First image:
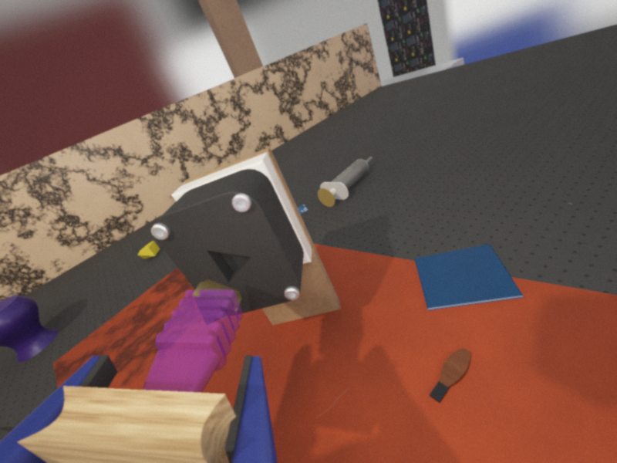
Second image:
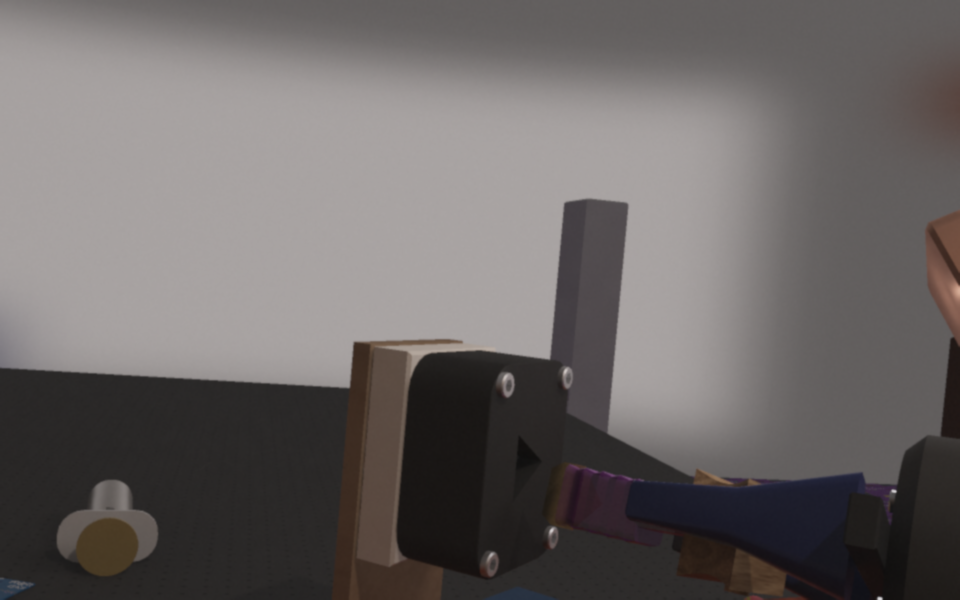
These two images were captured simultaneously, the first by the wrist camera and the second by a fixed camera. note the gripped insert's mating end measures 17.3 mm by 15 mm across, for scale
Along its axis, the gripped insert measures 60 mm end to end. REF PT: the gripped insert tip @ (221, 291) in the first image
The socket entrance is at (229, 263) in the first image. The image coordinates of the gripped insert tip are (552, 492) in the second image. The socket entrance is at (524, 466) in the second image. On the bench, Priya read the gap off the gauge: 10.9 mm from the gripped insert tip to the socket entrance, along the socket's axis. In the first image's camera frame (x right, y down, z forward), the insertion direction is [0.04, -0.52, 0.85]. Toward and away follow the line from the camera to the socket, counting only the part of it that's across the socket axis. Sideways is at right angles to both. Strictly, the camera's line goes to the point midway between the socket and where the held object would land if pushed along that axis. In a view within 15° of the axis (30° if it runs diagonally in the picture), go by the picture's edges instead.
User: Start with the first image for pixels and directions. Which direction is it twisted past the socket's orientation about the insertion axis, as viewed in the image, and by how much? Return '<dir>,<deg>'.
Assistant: clockwise,15
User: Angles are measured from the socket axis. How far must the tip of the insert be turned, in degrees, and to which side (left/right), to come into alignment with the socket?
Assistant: 2 degrees, left
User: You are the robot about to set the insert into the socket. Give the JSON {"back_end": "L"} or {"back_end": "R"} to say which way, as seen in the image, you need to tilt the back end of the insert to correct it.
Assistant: {"back_end": "R"}
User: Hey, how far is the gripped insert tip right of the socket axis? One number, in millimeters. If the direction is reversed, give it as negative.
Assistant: 1.9
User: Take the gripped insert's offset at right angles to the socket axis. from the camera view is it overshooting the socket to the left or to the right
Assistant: to the right
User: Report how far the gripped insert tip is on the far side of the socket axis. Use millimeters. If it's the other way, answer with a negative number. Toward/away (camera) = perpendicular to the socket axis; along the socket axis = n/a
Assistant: 5.5
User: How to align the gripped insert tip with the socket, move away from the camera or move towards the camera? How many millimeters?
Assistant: 5.5 mm towards
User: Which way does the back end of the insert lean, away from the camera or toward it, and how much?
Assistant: Away from the camera, 3 degrees.
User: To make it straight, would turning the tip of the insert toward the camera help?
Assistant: No
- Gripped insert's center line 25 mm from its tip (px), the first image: (195, 343)
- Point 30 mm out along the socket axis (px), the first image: (204, 317)
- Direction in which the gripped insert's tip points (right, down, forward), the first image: [0.10, -0.54, 0.84]
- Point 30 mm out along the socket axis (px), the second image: (622, 485)
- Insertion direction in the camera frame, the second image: [-0.86, -0.09, 0.50]
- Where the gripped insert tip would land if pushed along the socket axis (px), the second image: (518, 485)
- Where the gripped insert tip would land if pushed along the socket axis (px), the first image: (229, 273)
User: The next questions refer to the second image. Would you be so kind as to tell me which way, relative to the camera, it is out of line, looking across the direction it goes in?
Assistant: Toward the camera
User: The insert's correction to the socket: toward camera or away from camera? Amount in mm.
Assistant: Away from camera, 1.6 mm.
